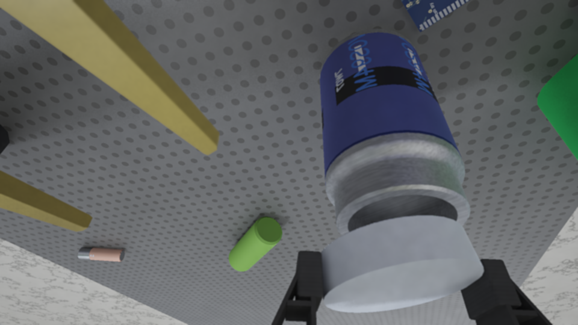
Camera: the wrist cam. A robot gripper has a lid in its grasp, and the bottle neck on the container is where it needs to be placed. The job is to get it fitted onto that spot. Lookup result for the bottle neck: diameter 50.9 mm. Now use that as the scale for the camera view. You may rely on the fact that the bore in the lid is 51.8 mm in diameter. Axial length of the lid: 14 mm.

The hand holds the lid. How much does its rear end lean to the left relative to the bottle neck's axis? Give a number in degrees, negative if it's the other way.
-7
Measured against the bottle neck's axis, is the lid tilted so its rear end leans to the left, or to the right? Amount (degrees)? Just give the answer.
Right, 7°
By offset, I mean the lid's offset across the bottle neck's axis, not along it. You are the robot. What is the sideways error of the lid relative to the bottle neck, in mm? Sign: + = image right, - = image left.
-7 mm
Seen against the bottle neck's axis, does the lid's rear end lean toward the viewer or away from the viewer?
Away
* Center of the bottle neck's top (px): (400, 224)
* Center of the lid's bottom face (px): (388, 251)
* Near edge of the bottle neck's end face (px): (395, 190)
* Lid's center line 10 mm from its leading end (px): (396, 278)
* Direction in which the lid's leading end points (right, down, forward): [-0.11, -0.77, 0.63]
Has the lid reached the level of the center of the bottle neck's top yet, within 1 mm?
No
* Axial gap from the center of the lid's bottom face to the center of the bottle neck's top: 11 mm
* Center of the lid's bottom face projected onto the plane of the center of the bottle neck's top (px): (383, 224)
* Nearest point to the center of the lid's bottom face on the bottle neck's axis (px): (406, 251)
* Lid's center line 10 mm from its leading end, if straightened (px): (393, 278)
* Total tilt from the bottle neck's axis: 8°
